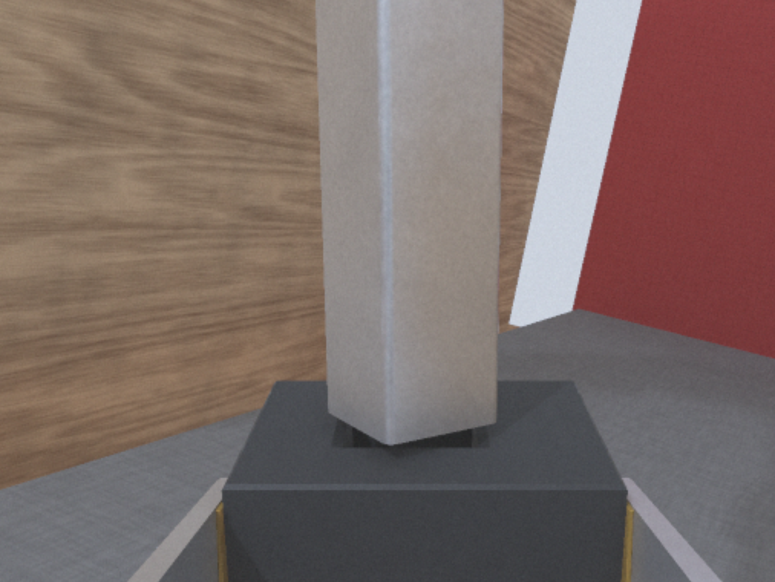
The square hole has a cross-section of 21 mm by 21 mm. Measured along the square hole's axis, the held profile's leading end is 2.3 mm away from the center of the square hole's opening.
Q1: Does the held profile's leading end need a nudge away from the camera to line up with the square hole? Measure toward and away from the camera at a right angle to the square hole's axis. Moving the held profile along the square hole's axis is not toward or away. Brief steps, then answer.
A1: Leading end at [410, 416], square hole at [411, 419]
Gap along the axis ≈ 2.3 mm
Pushed straight in, it lands at [410, 430]
Its miss has a component of 10.6 px toward the camera
Scale that way ≈ 2.25 px/mm
Offset = 10.6 / 2.25 = 4.7 mm
Answer: Yes
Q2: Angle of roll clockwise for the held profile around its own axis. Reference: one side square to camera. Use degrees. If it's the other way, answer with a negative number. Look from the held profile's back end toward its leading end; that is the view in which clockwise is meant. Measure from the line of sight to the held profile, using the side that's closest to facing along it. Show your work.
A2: Across its leading end, its midline runs from [354, 427] to [463, 406]
Square to the camera, that would run from [347, 416] to [474, 415]
So it's rolled about 31° counterclockwise
Answer: -31
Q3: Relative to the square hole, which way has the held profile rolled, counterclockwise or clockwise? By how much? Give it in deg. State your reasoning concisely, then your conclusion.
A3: Across its leading end, its midline runs from [354, 427] to [463, 406]
Matched to the square hole, that would run from [347, 416] to [474, 416]
So it's rolled about 32° counterclockwise
Answer: Counterclockwise, 32°
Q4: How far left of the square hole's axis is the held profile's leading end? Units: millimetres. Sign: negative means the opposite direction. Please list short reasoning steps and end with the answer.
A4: Leading end at [410, 416], square hole at [411, 419]
Gap along the axis ≈ 2.3 mm
Pushed straight in, it lands at [410, 430]
Its miss has a component of 0.5 px left
Scale that way ≈ 6.25 px/mm
Offset = 0.5 / 6.25 = 0.1 mm
Answer: 0.1
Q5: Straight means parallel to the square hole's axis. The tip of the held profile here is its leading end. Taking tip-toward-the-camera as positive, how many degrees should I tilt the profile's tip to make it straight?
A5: -3 degrees
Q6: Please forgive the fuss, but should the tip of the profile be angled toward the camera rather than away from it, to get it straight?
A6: No
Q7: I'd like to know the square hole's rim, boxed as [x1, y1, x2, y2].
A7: [341, 398, 479, 444]
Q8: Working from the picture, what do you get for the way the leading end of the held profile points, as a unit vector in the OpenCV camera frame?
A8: [0.00, 0.97, 0.26]
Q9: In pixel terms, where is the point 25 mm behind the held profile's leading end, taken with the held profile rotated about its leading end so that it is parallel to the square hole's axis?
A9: [410, 258]
